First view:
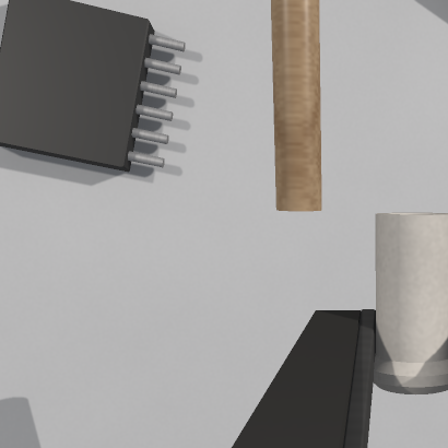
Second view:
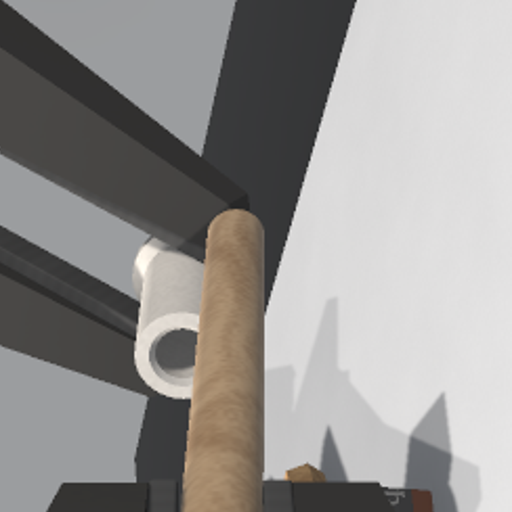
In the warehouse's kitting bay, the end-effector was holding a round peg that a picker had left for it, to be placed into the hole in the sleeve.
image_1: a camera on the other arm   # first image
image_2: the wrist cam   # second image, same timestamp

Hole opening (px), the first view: (416, 213)
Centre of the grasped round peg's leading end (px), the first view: (299, 210)
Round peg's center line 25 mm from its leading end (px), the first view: (295, 15)
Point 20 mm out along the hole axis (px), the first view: (417, 60)
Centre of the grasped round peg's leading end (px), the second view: (236, 236)
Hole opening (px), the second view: (183, 356)
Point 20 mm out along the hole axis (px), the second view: (177, 448)
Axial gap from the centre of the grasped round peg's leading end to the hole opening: 0.4 mm
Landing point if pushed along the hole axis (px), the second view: (236, 234)
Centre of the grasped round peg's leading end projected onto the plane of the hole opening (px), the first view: (299, 213)
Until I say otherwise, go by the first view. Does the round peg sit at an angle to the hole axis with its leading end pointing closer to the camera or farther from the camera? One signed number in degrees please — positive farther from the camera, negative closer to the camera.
+1
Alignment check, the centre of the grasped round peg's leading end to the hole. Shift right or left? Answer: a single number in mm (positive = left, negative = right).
-16.0
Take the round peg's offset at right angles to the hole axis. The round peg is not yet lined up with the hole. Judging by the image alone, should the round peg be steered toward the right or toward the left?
Toward the right
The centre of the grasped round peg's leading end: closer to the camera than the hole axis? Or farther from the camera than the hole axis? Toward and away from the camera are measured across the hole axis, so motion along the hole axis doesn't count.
Farther
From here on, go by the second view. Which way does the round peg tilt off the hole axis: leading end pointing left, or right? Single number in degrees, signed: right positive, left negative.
+2
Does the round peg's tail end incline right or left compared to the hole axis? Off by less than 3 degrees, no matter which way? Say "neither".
neither
